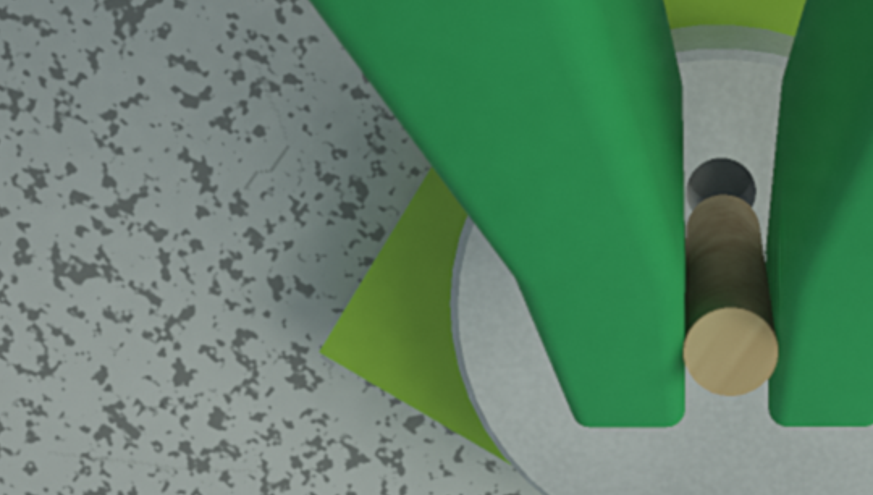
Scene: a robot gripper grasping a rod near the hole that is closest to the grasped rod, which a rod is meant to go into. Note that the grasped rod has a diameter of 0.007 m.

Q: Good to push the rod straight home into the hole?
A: Yes. It's lined up and straight, so slide it straight in.
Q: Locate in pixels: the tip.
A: (723, 231)
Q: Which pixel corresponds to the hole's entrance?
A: (721, 192)
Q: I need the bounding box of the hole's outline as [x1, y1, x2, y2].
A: [686, 157, 756, 226]
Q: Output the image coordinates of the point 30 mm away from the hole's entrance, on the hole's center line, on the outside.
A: (726, 279)
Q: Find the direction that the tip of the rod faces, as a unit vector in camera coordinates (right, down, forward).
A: [0.01, -0.36, 0.93]
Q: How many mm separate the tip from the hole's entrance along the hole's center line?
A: Unclear from nearly end-on: about 6 to 23 mm. A look from the side would help.
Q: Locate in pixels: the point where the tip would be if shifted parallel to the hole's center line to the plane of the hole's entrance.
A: (720, 192)
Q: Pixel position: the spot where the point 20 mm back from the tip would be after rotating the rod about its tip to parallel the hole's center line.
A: (727, 297)
